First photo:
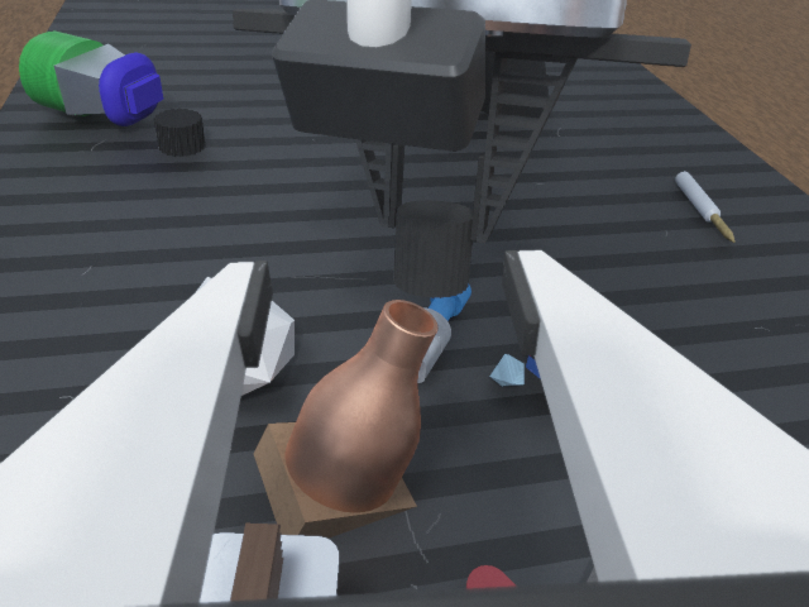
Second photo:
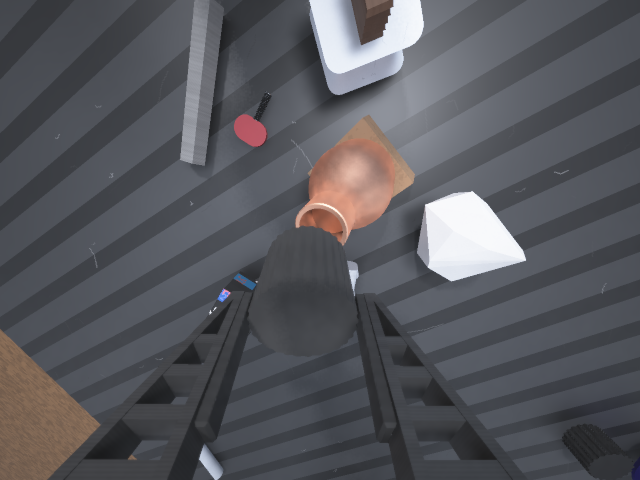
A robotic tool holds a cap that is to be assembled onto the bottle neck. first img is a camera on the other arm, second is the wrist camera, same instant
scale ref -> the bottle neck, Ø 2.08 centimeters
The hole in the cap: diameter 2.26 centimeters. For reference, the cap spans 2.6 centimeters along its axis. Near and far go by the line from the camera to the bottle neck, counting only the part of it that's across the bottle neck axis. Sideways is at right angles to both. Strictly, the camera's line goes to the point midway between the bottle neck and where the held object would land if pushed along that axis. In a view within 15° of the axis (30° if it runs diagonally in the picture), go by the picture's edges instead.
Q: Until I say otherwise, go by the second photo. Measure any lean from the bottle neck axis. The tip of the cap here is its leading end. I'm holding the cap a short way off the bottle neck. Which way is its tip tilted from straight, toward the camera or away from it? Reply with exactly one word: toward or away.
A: away
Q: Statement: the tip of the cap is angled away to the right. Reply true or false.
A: false
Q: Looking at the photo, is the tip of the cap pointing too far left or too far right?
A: It's pointing too far left.
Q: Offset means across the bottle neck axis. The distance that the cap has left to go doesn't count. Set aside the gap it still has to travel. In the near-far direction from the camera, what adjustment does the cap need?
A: Move it nearer the camera.
